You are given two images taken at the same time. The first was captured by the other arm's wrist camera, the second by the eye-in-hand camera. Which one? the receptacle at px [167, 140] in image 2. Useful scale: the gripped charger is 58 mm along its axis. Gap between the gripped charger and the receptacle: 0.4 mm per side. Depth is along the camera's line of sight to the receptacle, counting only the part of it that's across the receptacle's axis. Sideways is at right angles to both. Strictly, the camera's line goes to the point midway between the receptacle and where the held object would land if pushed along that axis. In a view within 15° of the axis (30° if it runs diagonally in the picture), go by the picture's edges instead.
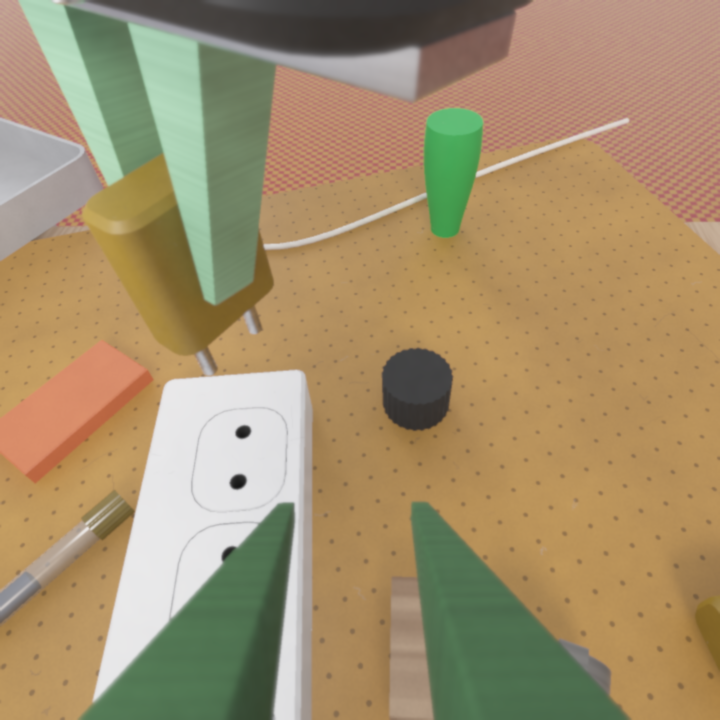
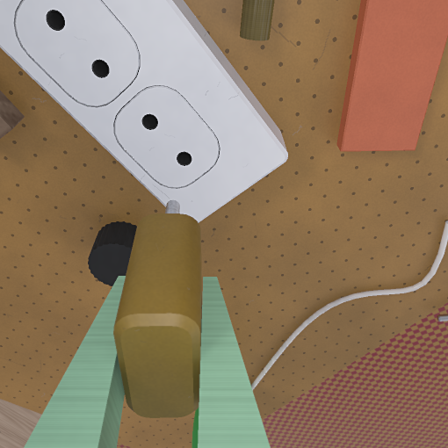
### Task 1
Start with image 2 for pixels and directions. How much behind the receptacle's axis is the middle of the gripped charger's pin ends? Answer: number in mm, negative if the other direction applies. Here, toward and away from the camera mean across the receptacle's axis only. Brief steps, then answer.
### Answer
Image 2: tip at (174, 230), receptacle at (167, 140)
Image 1: tip at (234, 349), receptacle at (240, 455)
Let g be the gap along the axis, d the offset away from image 2's camera, and s the offset to the right in image 2
s ≈ 7.9 mm
In image 2 it looks 27.3 mm out along the axis: 0.4 g + 0.92 d - 0.05 s = 27.3
In image 1 it looks 29.5 mm out along the axis: 0.53 g + 0.17 d + 0.83 s = 29.5
Solving: g = 39.1 mm, d = 13.1 mm
So: 13.1

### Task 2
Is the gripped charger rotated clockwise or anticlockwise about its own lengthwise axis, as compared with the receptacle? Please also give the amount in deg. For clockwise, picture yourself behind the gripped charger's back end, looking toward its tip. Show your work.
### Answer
Across its tip, its midline runs from (168, 230) to (180, 230)
Matched to the receptacle, that would run from (169, 233) to (179, 226)
So it's rolled about 40° clockwise
So: 40 deg clockwise

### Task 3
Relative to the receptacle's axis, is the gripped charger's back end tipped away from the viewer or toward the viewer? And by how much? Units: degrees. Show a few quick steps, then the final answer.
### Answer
If it were straight, the gripped charger would be seen about 35° from end-on
It's seen about 34° from end-on
Its back end leans 35 - 34 = 1° toward the viewer, so its tip points away from the viewer
So: 1 deg toward

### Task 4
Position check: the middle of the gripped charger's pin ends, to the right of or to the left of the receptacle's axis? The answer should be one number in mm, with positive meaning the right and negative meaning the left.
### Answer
7.9

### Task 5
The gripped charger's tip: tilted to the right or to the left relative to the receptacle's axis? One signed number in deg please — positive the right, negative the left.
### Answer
-1

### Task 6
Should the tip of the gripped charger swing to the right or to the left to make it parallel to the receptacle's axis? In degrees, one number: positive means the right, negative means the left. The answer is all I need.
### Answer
1

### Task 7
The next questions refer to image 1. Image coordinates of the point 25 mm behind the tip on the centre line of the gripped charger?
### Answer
(208, 289)

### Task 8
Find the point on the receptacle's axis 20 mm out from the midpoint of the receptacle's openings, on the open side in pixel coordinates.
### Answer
(226, 425)

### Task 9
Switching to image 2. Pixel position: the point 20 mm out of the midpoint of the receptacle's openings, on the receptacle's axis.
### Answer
(162, 164)

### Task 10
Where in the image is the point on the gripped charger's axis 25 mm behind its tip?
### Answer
(169, 278)

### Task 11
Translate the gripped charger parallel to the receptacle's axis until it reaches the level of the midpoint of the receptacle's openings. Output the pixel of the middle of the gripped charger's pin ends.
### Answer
(181, 175)

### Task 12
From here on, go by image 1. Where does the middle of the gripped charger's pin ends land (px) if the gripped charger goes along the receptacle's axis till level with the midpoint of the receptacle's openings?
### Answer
(260, 418)

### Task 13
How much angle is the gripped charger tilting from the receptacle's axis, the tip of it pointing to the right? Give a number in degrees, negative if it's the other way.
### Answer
2
